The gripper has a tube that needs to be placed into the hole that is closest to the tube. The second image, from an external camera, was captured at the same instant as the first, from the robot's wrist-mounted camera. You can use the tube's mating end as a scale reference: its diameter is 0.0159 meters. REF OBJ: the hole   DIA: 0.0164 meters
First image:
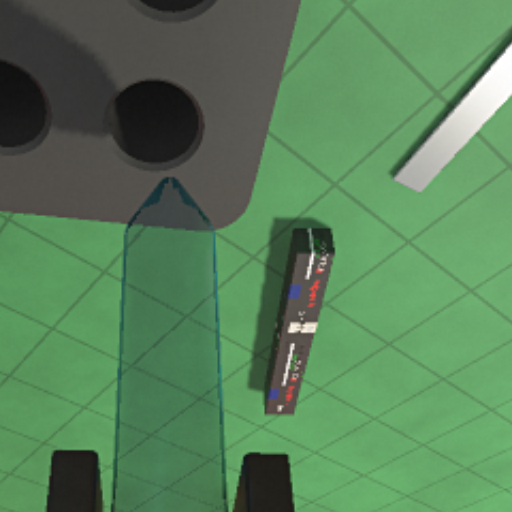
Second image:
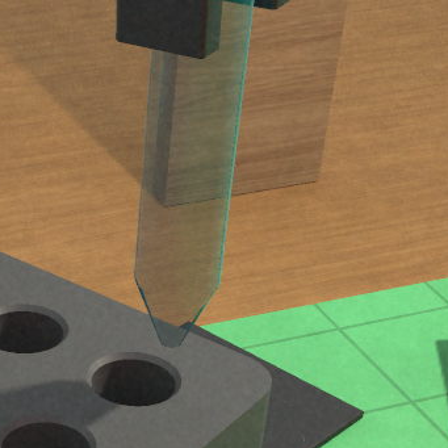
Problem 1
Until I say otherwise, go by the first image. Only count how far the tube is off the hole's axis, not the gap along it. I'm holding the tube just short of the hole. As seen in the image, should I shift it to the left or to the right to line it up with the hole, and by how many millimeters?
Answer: To the left, 3 mm
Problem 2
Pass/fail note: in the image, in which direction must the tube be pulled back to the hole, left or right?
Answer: Left
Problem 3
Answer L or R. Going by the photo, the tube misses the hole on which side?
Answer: R
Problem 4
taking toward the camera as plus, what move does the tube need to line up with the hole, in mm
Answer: +6 mm
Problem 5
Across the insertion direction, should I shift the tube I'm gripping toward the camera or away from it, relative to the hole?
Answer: I should shift it toward the camera.
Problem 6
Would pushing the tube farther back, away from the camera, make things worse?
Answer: Yes
